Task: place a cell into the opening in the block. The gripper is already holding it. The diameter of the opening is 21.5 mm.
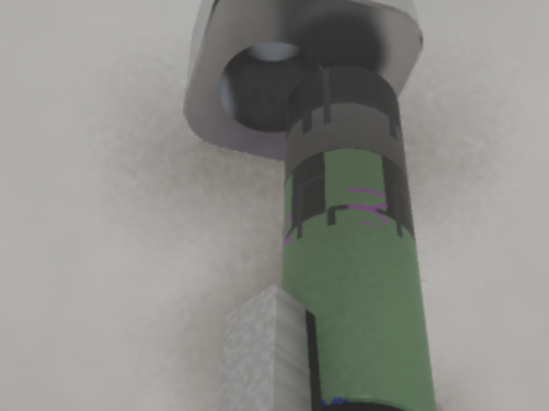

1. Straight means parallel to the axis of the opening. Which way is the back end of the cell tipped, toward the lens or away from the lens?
Away from the lens
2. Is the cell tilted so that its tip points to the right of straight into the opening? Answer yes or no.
yes
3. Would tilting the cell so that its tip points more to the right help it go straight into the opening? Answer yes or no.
no
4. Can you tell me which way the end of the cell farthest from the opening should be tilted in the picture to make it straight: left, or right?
Right
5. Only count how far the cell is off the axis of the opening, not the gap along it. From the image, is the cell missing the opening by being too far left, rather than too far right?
No
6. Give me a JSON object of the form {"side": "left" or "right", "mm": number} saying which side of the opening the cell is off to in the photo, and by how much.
{"side": "right", "mm": 13.0}
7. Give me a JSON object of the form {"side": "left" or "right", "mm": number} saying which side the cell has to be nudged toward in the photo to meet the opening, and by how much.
{"side": "left", "mm": 13.0}
